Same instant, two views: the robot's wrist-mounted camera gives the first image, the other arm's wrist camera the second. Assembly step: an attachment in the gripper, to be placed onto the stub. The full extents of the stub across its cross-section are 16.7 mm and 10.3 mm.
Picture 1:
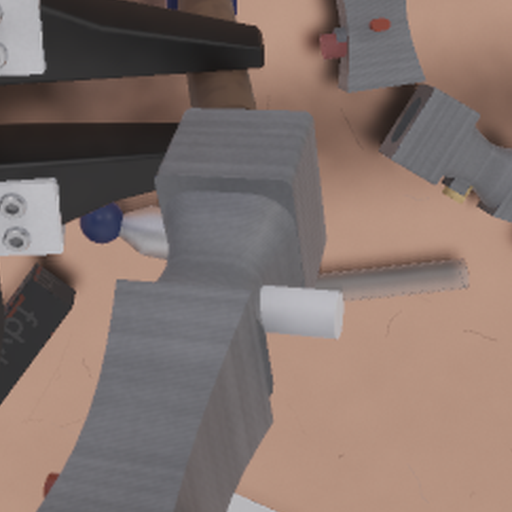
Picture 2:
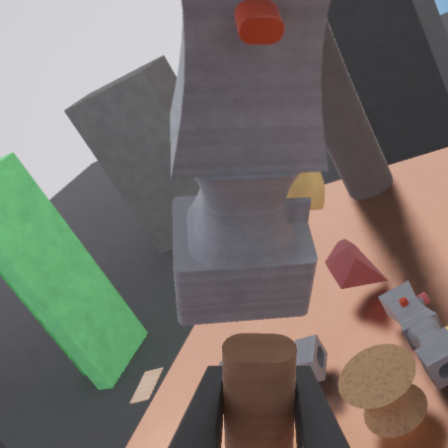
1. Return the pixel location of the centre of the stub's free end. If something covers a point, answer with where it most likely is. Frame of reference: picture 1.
(229, 145)
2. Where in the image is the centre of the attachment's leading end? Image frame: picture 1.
(257, 177)
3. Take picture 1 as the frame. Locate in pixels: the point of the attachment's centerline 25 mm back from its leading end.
(219, 286)
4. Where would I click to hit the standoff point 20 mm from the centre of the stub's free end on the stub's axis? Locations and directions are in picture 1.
(243, 218)
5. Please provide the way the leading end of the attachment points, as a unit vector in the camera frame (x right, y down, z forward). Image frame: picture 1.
[0.31, -0.60, 0.74]
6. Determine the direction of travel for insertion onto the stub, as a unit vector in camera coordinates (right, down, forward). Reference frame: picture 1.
[-0.02, -0.58, 0.82]
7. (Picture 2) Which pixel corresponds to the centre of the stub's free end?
(259, 347)
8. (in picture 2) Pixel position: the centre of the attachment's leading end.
(239, 282)
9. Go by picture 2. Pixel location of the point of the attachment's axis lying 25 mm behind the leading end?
(242, 196)
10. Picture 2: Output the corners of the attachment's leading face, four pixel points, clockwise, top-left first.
(176, 251), (292, 244), (309, 316), (178, 327)
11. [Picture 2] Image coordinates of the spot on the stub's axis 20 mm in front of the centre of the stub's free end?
(259, 269)
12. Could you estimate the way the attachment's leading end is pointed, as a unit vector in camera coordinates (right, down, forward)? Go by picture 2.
[-0.05, 0.74, 0.67]
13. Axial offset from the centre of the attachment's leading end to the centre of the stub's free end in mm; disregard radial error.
15.1 mm
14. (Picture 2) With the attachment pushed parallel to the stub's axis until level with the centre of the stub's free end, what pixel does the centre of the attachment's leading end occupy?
(240, 339)
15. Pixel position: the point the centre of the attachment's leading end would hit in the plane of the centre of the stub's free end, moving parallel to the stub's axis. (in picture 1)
(245, 123)
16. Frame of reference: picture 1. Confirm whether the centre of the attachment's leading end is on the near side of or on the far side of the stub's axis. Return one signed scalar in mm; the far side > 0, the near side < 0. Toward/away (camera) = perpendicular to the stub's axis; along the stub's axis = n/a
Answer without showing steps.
-3.7
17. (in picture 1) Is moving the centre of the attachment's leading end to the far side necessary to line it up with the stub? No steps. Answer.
yes
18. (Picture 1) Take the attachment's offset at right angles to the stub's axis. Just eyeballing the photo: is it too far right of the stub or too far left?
It's too far right.
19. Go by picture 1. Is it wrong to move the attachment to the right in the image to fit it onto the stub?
Yes
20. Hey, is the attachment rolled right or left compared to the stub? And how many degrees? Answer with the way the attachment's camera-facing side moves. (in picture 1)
10 degrees left
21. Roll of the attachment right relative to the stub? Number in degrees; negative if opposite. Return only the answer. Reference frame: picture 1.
-10
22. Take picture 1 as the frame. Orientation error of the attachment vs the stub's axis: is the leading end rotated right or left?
right
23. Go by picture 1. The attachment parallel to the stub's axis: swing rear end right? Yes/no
yes
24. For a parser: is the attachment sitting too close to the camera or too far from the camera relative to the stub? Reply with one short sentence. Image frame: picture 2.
It is too far from the camera.
